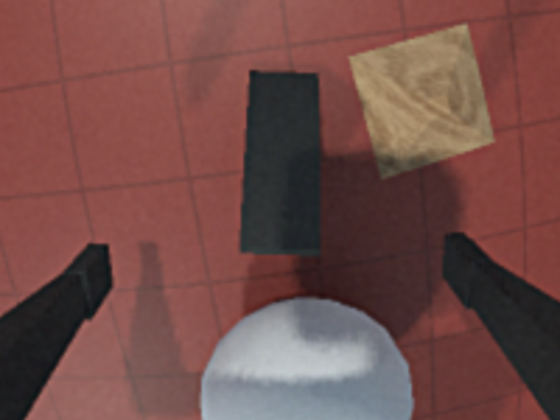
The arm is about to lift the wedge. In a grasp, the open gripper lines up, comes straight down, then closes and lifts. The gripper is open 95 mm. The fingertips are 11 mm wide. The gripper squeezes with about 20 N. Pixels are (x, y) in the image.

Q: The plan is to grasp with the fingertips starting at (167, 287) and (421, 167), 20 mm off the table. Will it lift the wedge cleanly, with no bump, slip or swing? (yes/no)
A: no
